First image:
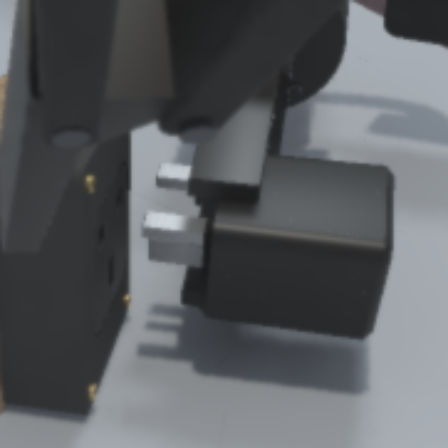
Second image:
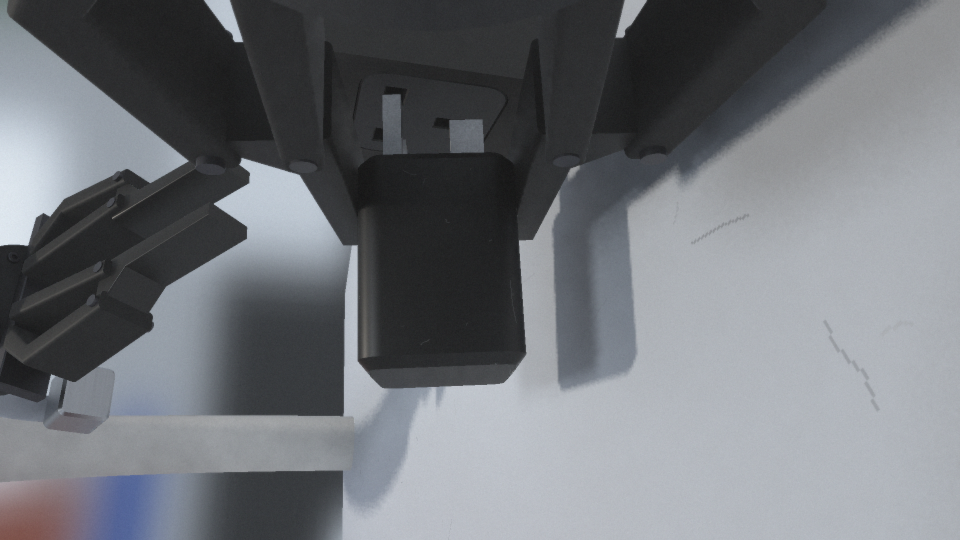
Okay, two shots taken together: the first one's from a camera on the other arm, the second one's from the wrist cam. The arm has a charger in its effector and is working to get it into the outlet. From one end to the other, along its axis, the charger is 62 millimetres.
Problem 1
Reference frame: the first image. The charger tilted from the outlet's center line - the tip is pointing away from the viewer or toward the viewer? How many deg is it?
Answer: 2 degrees toward
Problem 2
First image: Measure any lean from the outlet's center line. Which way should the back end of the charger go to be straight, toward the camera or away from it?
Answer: Toward the camera, by 2°.
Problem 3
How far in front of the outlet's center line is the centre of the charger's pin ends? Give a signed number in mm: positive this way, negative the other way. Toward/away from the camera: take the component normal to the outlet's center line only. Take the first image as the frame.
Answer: -13.0
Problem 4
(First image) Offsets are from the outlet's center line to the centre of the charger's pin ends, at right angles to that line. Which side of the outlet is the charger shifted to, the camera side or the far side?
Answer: The far side, 13.0 mm.
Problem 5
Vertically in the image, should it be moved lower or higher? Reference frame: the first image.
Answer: Lower
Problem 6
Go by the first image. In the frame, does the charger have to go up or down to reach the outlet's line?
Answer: It has to go down in the frame.
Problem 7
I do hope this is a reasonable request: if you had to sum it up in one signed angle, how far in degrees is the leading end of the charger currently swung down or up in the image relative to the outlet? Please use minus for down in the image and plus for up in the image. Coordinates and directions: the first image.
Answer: +2°
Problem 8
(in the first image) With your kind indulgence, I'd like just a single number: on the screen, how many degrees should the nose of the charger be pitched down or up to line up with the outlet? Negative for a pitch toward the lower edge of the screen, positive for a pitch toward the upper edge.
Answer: -2°
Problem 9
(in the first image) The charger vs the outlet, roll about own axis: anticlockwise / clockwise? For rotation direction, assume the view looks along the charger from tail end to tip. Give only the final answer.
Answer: anticlockwise
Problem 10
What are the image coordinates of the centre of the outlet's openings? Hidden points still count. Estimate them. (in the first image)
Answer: (111, 247)
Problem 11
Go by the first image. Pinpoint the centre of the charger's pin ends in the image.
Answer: (150, 225)
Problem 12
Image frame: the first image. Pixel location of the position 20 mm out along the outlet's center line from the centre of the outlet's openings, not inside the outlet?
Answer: (185, 254)
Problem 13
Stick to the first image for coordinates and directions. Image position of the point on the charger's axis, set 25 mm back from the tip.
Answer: (240, 236)
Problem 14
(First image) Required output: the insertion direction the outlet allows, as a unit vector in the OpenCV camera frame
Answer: [-0.95, -0.11, 0.29]
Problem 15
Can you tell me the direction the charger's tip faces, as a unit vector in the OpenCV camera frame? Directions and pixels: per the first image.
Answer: [-0.96, -0.14, 0.26]
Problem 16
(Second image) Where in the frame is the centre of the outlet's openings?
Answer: (424, 121)
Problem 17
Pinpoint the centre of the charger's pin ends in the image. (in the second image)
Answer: (435, 122)
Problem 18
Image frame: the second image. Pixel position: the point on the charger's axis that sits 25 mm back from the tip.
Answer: (438, 218)
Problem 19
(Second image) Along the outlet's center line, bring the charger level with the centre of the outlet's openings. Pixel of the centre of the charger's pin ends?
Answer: (435, 93)
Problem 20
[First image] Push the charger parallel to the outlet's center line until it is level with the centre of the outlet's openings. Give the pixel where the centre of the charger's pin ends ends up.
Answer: (122, 223)
